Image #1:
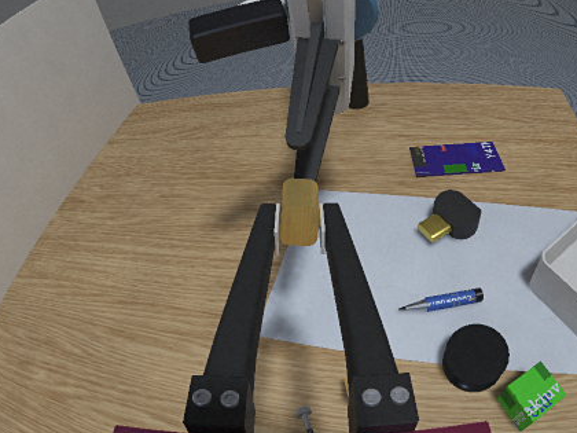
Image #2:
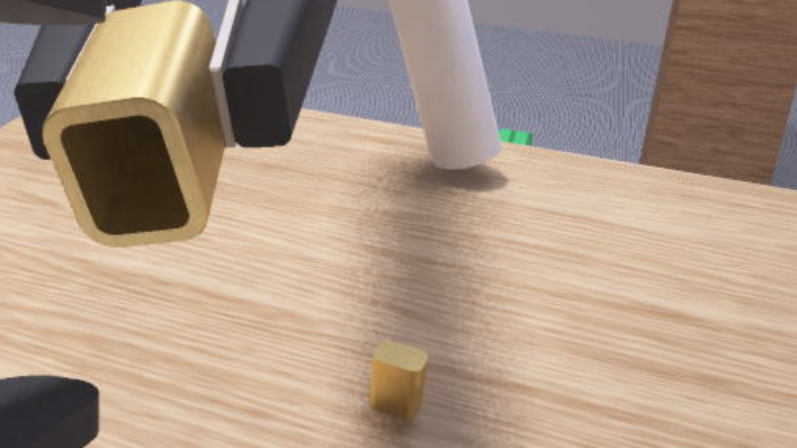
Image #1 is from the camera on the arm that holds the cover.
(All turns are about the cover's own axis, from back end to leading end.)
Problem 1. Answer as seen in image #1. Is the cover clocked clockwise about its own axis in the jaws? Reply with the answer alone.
Yes
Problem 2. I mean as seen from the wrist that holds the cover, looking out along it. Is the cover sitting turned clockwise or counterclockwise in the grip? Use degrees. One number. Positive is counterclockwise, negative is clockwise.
-5
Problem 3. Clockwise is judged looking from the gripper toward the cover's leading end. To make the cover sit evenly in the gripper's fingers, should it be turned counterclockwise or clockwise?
Counterclockwise
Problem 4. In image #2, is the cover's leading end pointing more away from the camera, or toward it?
Toward
